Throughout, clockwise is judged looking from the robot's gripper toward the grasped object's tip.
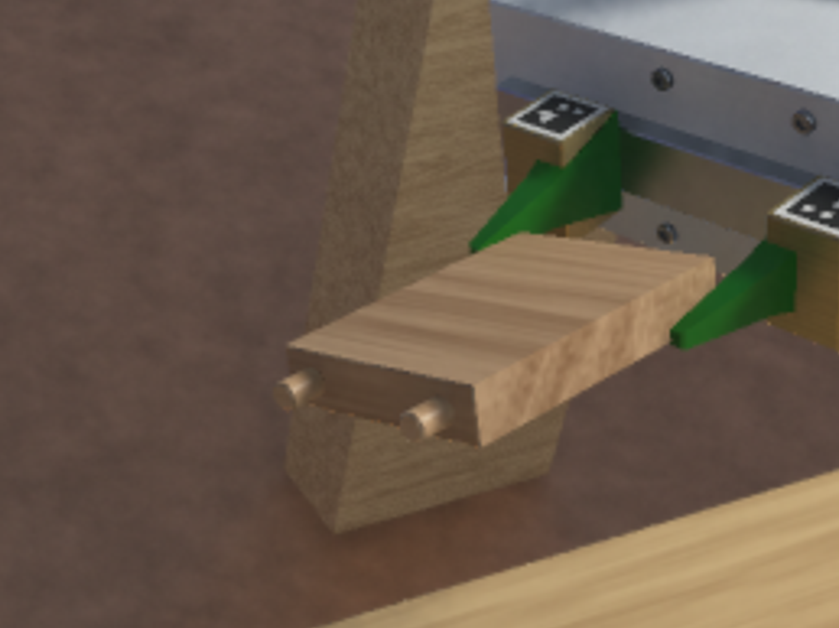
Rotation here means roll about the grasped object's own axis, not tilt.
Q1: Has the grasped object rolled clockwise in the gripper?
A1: yes
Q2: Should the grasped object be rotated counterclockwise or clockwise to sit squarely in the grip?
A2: counterclockwise
